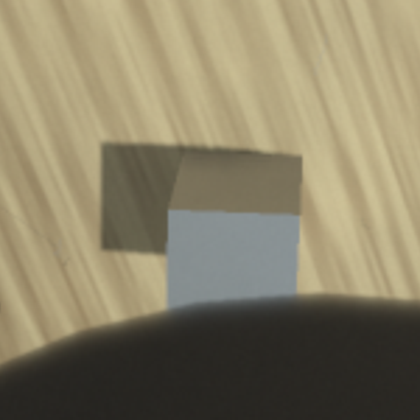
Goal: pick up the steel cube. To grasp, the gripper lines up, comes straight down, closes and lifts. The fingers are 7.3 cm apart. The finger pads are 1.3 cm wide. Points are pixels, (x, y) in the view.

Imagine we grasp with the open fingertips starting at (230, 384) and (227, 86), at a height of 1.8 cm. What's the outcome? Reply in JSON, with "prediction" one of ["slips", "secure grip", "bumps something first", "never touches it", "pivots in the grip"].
{"prediction": "secure grip"}
